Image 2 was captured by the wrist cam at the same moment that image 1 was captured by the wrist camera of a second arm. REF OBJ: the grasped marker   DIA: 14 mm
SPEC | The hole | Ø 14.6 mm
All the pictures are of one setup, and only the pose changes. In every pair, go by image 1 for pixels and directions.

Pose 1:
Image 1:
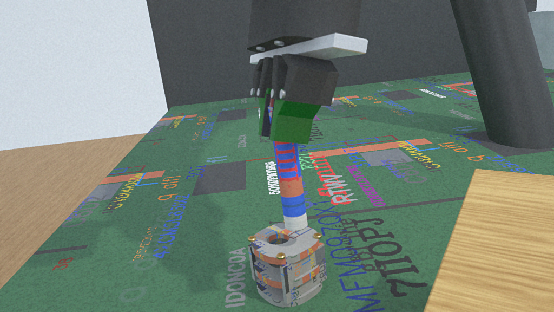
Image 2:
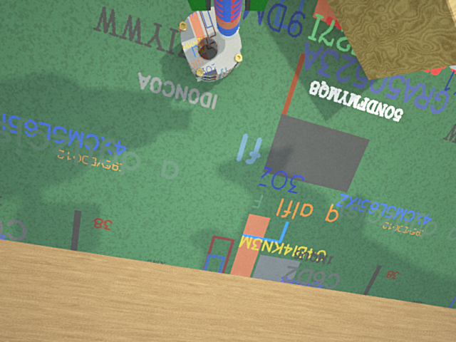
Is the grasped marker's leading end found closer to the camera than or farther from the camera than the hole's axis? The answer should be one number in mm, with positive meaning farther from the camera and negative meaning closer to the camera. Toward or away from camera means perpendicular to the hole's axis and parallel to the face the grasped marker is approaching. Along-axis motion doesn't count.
-10
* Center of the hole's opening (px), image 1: (278, 237)
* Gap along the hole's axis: 12 mm

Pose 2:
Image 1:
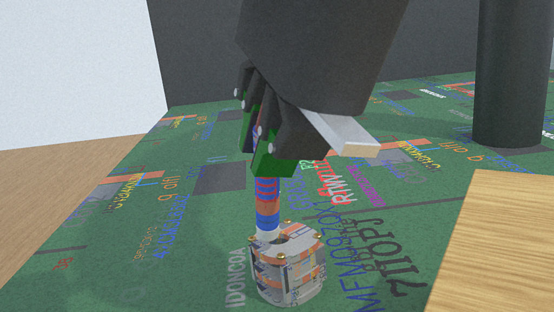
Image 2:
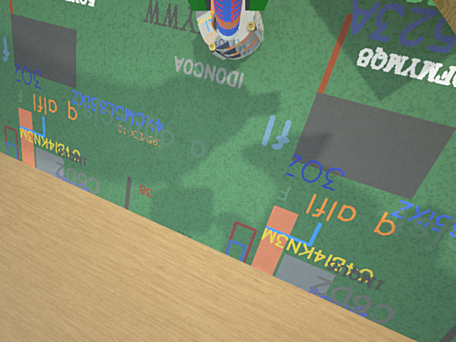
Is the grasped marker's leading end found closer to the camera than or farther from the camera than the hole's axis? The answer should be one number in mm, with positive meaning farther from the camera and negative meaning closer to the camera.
-11
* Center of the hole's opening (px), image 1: (278, 237)
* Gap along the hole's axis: 10 mm

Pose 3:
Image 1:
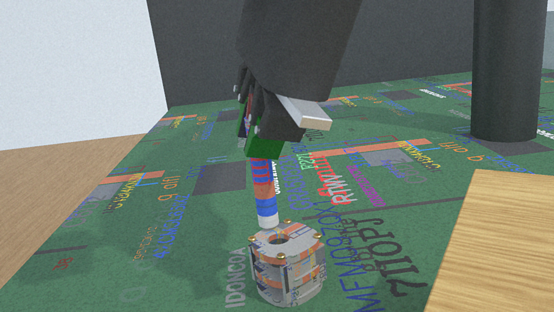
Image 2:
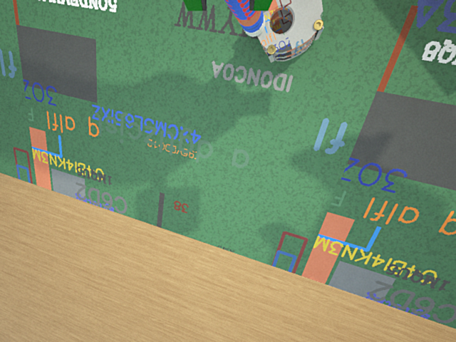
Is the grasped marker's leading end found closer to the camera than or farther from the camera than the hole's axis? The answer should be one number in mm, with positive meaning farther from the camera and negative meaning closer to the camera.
16
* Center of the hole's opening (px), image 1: (278, 237)
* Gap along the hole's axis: 2 mm

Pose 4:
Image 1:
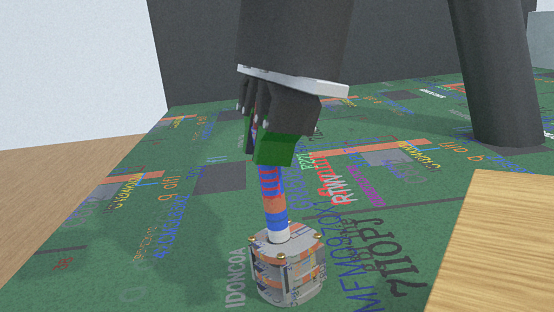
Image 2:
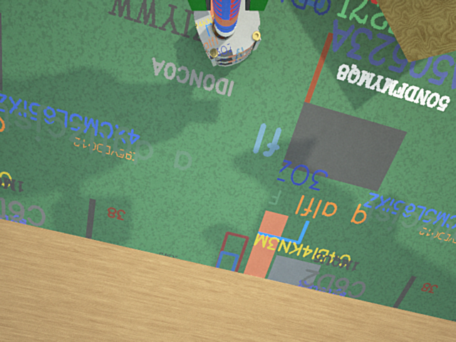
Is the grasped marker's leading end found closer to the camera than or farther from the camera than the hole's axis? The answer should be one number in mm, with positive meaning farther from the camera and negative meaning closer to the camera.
-2
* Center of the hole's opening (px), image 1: (278, 237)
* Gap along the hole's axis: 0 mm

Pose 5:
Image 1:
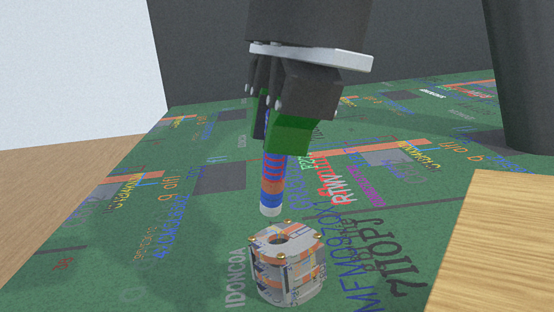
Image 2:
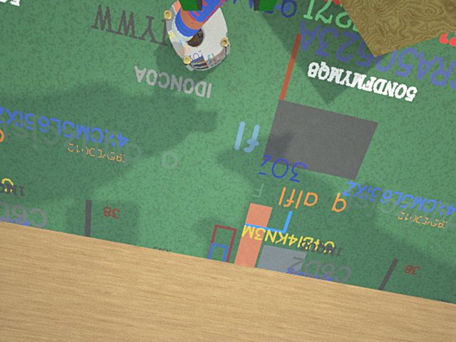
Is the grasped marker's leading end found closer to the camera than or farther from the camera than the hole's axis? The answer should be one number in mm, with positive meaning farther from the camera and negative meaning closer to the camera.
3
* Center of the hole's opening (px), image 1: (278, 237)
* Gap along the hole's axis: 19 mm

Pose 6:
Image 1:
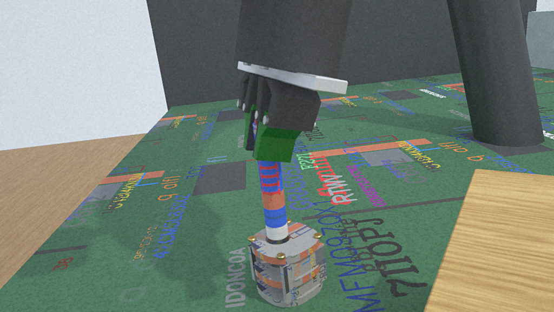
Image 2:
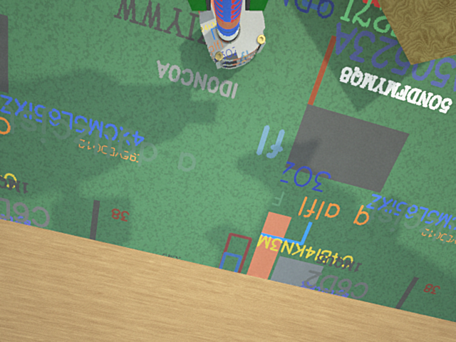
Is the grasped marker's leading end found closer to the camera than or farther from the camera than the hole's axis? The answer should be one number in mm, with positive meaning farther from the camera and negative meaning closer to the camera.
0
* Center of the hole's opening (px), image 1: (278, 237)
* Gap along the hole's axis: 2 mm
